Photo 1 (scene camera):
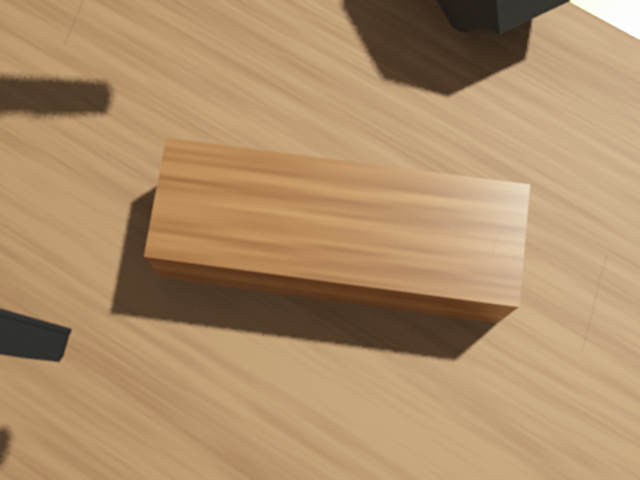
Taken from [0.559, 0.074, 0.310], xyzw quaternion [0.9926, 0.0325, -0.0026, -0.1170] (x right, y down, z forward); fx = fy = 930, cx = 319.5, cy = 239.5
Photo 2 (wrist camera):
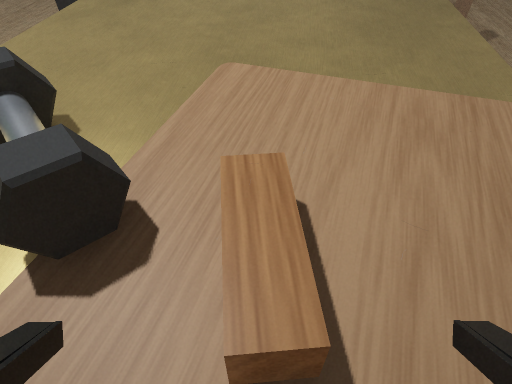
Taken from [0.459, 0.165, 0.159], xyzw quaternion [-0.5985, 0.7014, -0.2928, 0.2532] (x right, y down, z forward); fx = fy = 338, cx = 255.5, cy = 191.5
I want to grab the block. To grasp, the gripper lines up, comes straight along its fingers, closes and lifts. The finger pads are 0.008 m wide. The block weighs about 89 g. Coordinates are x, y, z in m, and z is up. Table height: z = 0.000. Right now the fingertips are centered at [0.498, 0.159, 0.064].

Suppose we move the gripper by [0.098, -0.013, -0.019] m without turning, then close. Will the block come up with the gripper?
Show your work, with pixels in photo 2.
Open fingertips: [149, 163] and [355, 162]
Their height above the table: 0.044 m
Way in: clear.
Between the pads: nothing. They close 0.010 m to the side of it.
Answer: No
